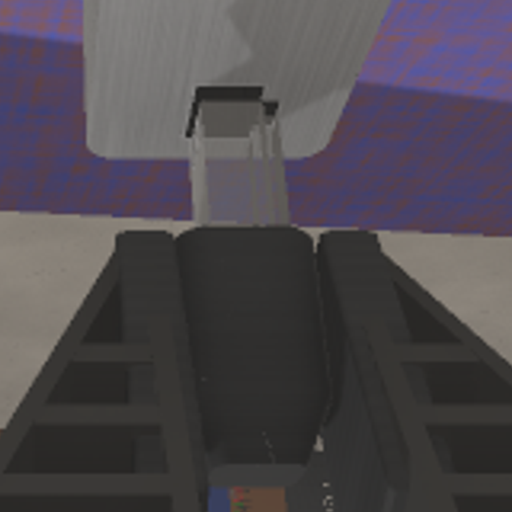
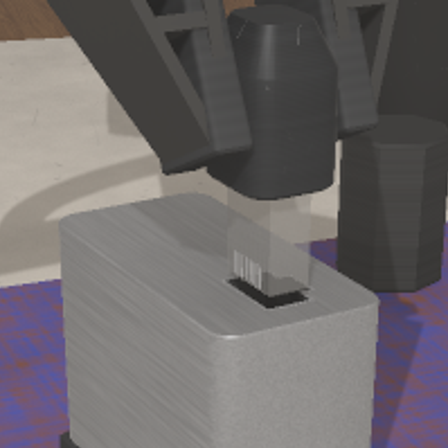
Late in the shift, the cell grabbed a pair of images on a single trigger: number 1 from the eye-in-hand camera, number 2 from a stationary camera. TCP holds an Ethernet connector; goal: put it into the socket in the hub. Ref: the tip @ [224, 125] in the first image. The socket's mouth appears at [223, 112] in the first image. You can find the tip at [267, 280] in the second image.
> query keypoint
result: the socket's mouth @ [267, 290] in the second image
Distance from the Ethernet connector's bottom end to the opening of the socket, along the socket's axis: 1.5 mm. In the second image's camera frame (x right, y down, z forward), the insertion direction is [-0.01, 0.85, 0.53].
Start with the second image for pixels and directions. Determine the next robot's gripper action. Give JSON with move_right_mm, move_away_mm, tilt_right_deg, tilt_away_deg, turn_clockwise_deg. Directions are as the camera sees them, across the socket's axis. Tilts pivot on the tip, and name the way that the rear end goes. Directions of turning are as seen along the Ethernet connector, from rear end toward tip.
{"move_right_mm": 0.0, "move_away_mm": 0.0, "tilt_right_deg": 0, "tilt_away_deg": 0, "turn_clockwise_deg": 0}
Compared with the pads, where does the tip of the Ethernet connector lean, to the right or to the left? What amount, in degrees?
0.0°
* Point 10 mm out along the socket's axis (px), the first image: [230, 196]
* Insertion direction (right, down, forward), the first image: [0.00, -0.85, 0.53]
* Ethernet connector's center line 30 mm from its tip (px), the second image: [271, 71]
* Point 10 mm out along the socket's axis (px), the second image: [268, 224]
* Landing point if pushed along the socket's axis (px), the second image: [267, 290]
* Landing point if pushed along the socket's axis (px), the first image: [223, 112]
